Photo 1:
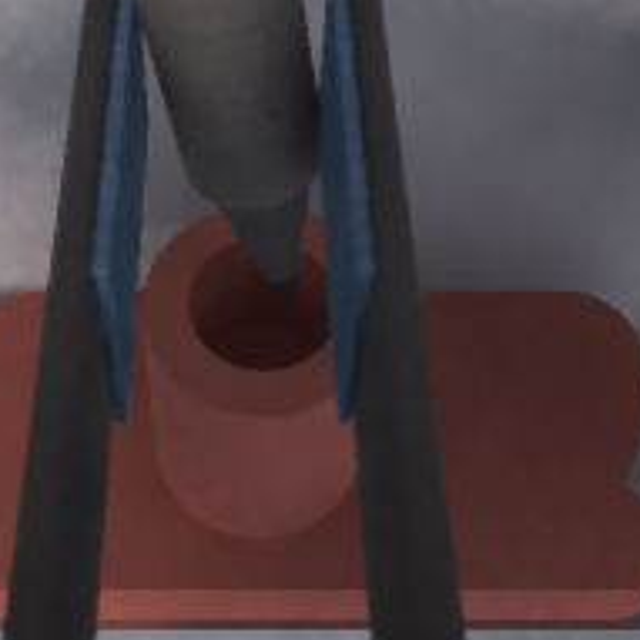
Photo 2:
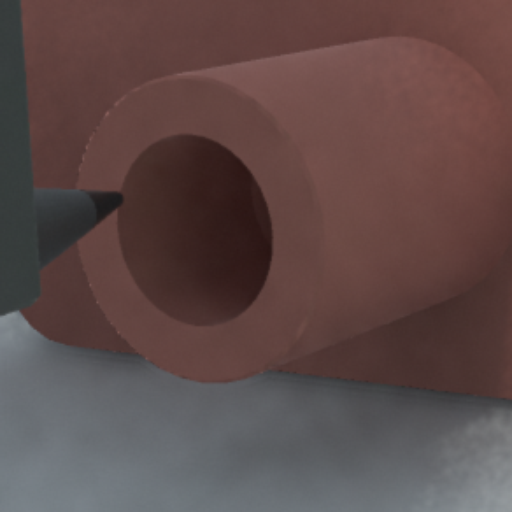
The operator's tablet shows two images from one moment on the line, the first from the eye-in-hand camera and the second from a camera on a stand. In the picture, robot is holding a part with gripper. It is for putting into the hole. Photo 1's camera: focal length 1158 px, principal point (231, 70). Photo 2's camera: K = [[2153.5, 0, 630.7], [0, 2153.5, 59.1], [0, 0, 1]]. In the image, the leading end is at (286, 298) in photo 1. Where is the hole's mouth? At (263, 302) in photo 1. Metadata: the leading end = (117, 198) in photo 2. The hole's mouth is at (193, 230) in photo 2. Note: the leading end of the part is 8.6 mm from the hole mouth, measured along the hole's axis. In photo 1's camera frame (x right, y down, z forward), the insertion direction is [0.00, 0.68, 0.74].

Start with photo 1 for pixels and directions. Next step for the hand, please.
Tilt the part's tail end 9° right, pivoting on its leading end. Move the part 3.0 mm left and 4.5 mm to the far side. Then push it straight in.
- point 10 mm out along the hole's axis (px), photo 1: (264, 261)
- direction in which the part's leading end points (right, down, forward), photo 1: [0.15, 0.67, 0.72]
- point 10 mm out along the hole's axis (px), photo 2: (131, 248)
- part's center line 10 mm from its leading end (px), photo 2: (62, 217)
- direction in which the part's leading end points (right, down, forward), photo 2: [0.31, -0.12, 0.94]
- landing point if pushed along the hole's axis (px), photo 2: (171, 185)
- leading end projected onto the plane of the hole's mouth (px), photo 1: (284, 332)
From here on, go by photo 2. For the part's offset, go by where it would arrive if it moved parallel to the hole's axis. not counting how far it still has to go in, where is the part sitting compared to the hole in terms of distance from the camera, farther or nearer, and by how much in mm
farther, 1.4 mm
